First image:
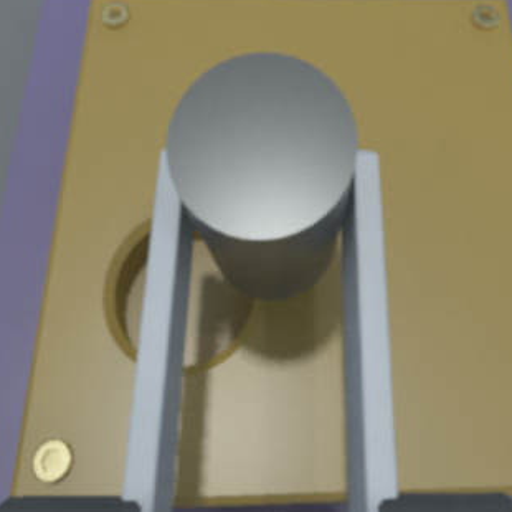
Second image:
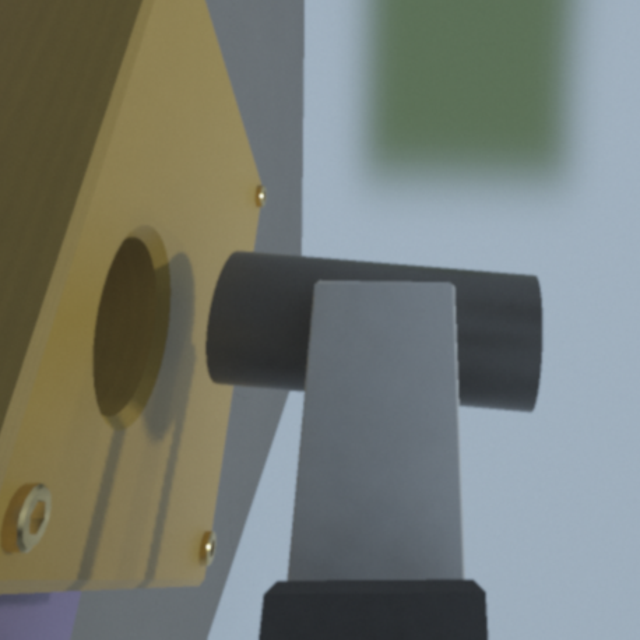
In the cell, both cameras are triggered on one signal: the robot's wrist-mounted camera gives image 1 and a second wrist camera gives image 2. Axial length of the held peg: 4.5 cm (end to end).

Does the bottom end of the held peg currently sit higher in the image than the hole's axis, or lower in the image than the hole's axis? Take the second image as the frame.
higher

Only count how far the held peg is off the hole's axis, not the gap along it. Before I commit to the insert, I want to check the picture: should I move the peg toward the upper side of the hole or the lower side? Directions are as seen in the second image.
Move it toward the lower side in the picture.

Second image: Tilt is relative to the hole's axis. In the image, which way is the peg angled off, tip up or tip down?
Tip up

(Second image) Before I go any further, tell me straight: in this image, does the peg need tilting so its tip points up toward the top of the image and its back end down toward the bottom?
No

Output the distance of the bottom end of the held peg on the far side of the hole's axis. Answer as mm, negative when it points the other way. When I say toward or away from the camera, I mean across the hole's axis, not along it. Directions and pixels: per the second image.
15

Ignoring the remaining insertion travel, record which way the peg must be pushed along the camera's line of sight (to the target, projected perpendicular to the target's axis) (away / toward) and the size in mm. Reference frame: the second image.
Toward, 15 mm

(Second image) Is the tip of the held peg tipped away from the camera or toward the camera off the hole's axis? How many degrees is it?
4° away

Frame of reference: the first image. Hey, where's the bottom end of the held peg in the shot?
[274, 231]

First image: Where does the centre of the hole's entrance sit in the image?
[184, 286]

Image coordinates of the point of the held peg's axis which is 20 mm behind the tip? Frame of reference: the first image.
[269, 200]

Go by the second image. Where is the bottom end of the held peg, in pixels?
[229, 315]

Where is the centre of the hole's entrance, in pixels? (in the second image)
[137, 323]

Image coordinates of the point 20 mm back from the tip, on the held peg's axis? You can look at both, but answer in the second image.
[363, 327]

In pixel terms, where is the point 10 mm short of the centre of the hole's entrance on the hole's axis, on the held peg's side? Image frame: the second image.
[217, 324]

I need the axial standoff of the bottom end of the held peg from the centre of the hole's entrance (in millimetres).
8

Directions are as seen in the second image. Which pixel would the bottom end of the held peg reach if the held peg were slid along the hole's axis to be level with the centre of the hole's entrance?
[175, 315]

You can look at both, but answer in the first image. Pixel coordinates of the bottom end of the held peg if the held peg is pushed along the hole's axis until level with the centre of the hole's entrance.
[273, 246]
